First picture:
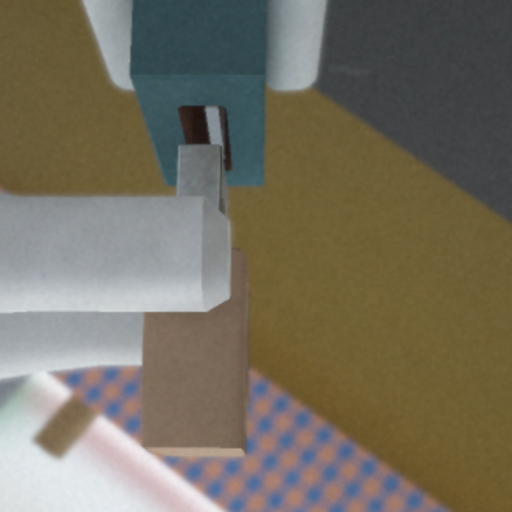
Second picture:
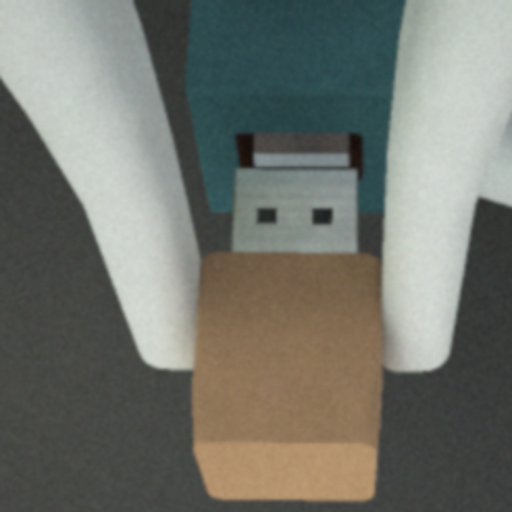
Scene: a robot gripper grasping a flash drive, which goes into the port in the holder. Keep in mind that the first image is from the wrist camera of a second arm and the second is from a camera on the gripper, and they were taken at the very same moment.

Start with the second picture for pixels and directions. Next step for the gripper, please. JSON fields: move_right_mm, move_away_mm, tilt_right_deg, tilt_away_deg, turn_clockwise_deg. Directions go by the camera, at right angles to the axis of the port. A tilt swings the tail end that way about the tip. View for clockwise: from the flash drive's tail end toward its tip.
{"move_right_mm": 0.1, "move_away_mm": 0.2, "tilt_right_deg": 0, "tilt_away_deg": 0, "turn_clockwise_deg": 0}
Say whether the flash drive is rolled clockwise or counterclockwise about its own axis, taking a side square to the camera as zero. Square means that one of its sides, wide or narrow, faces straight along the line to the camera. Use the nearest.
Counterclockwise
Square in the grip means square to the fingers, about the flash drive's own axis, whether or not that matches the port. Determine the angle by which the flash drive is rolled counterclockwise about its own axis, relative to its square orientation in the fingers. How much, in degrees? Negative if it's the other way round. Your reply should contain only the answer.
0.0
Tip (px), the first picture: [205, 173]
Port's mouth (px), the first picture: [207, 141]
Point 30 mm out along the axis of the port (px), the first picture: [202, 402]
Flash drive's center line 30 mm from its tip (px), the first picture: [200, 439]
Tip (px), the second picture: [298, 188]
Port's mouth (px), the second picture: [300, 158]
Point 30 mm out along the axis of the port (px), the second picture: [291, 423]
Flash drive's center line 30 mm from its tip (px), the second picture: [288, 459]
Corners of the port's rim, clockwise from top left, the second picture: [234, 132], [363, 133], [362, 181], [241, 181]
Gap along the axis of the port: 4 mm
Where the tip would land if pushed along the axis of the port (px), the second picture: [299, 156]
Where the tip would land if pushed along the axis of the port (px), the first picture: [206, 142]
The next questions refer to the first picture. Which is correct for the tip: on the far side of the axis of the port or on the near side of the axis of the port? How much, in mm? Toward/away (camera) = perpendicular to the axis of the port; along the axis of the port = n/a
0 mm
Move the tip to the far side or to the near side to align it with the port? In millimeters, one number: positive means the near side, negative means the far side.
0
